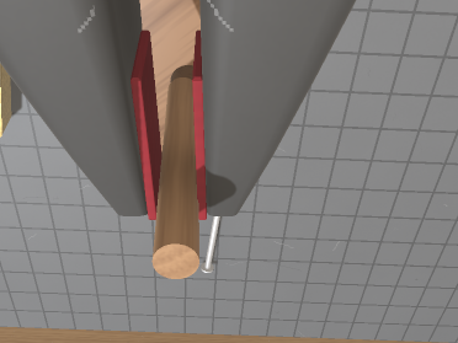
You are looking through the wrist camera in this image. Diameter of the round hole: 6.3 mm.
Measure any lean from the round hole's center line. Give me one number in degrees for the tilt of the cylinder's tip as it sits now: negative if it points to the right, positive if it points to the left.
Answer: +2°
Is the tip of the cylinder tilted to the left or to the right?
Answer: The tip is tilted to the left.
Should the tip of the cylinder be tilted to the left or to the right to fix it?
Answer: The tip should be tilted to the right.
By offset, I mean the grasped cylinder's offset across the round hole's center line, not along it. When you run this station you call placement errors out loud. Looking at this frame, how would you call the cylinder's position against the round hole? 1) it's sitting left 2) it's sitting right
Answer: 1
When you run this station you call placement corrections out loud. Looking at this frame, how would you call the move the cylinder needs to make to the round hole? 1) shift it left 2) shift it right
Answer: 2
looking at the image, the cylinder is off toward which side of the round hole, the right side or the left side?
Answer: the left side
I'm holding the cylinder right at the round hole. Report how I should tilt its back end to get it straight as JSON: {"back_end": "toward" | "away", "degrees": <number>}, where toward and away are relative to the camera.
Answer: {"back_end": "away", "degrees": 5}
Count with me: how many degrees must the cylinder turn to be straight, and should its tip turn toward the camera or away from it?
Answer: 5 degrees, toward the camera.
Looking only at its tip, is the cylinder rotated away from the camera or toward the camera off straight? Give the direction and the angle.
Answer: Away from the camera, 5°
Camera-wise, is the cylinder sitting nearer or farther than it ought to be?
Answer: farther
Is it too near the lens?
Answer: No
